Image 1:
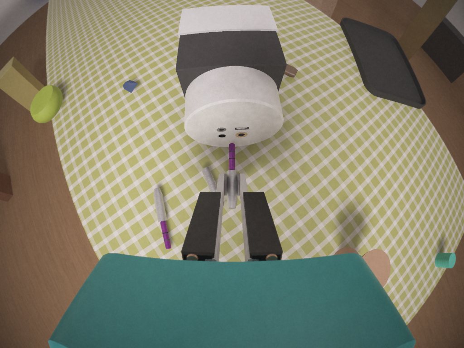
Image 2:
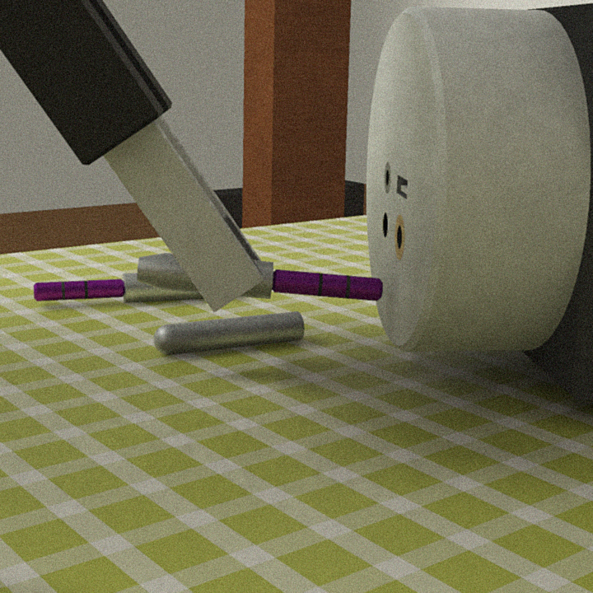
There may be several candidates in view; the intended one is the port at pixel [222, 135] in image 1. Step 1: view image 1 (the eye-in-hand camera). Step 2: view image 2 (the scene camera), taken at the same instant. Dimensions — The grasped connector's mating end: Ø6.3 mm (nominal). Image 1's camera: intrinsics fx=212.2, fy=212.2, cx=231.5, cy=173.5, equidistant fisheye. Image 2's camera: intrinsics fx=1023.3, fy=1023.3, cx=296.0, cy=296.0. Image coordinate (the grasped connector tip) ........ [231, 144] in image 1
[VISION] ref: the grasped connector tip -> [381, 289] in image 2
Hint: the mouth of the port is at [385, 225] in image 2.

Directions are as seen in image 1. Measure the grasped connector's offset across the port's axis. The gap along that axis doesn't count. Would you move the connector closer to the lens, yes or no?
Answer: Yes
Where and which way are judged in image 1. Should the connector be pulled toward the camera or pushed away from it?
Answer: pulled
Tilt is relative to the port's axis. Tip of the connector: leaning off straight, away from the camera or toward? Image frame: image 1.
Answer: Away
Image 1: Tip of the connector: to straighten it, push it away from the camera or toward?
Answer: Toward
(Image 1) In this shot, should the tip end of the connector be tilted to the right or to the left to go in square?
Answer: It should be tilted to the left.
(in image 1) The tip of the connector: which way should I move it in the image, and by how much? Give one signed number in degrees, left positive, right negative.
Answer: 4°
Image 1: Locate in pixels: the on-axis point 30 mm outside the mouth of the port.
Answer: [223, 165]
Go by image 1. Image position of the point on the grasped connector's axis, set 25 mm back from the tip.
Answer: [231, 166]
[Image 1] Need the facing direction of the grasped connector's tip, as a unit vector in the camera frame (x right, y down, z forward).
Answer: [0.00, -0.94, 0.33]
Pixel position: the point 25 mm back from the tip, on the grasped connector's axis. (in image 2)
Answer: [290, 282]
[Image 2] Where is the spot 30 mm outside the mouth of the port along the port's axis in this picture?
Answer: [277, 224]
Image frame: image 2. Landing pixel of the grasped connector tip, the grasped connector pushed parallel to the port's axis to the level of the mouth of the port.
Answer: [389, 289]
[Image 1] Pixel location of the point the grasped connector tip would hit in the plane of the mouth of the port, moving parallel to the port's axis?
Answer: [231, 142]
